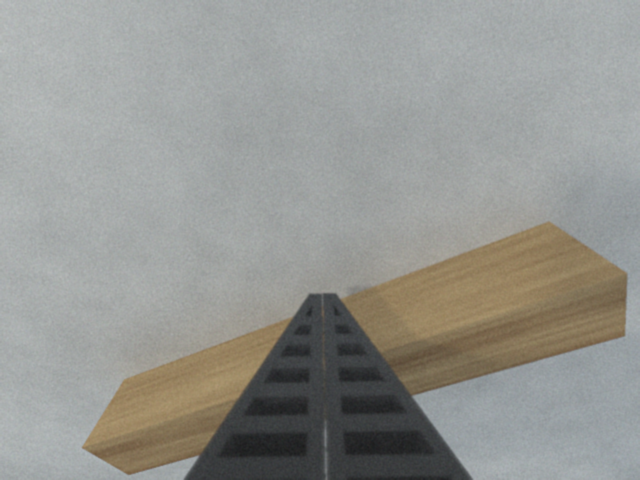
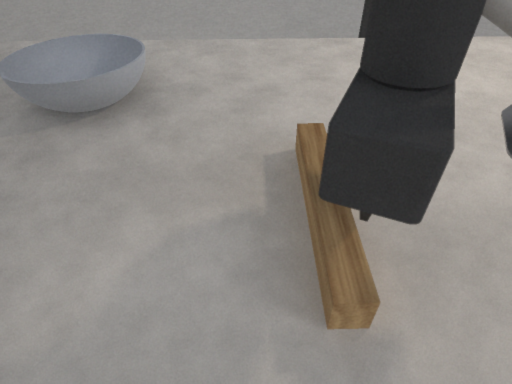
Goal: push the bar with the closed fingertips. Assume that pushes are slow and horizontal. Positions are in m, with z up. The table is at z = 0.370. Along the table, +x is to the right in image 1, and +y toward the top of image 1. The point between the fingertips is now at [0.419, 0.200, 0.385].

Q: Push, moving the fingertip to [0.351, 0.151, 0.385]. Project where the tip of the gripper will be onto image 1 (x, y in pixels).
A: [158, 390]

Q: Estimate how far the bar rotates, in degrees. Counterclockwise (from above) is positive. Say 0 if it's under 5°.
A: 0
